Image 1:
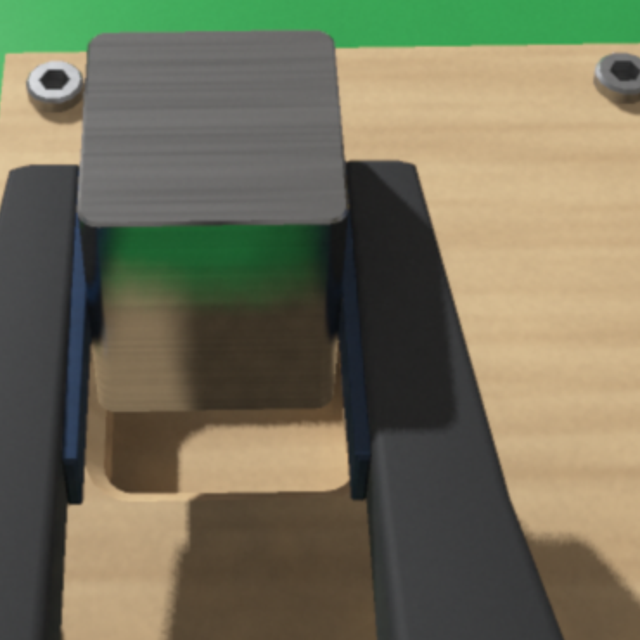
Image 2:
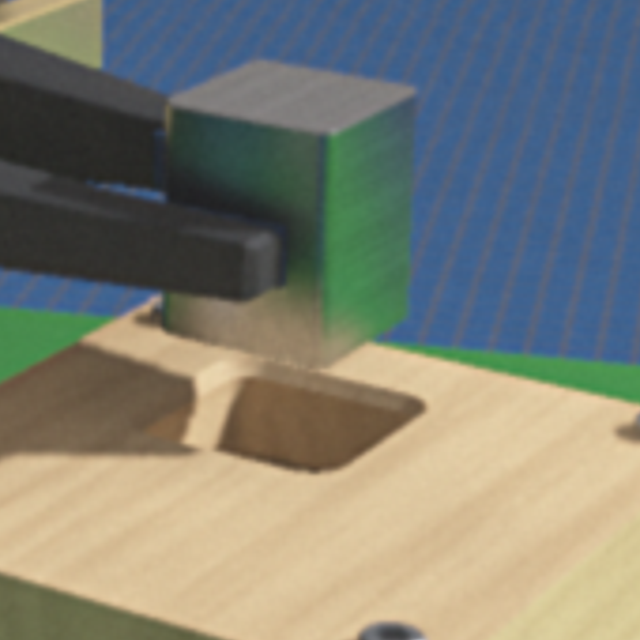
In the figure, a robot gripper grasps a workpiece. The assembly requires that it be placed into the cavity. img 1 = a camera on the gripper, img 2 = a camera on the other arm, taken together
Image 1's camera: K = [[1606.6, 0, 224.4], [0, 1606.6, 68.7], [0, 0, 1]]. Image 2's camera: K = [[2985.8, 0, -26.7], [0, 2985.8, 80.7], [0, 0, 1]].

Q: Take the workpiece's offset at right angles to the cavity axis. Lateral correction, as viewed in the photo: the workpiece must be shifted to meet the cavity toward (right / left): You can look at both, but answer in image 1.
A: Right
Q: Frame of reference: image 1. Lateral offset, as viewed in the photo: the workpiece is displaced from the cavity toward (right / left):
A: Left
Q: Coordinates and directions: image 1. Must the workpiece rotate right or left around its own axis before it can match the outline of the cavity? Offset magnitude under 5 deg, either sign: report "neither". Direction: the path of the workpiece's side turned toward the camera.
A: neither
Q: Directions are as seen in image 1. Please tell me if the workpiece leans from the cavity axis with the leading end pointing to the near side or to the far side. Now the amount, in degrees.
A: 0 deg
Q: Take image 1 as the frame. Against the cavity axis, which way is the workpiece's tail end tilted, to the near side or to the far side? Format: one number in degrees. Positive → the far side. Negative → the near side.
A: 0
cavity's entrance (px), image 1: [228, 373]
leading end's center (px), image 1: [214, 313]
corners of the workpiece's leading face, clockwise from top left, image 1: [105, 225], [321, 222], [334, 410], [97, 413]
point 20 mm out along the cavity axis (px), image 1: [226, 231]
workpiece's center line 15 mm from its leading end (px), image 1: [213, 198]
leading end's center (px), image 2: [285, 324]
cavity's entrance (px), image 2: [278, 413]
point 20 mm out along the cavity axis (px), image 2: [283, 223]
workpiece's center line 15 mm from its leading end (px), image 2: [289, 181]
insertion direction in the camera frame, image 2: [0.00, 0.96, 0.27]
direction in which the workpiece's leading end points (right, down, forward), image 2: [0.00, 0.96, 0.28]
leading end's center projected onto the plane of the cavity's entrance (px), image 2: [283, 409]
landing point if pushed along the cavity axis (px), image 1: [215, 374]
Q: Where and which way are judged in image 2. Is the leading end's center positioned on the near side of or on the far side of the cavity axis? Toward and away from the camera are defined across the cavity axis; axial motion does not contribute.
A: far side
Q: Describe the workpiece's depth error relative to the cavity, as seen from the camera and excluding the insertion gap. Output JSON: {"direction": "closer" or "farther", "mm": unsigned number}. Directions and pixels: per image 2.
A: {"direction": "farther", "mm": 0.9}
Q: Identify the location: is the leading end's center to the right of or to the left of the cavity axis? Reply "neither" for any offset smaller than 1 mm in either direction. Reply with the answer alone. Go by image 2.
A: neither
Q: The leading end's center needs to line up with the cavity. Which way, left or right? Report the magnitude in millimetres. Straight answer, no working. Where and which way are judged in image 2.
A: 0.5 mm left
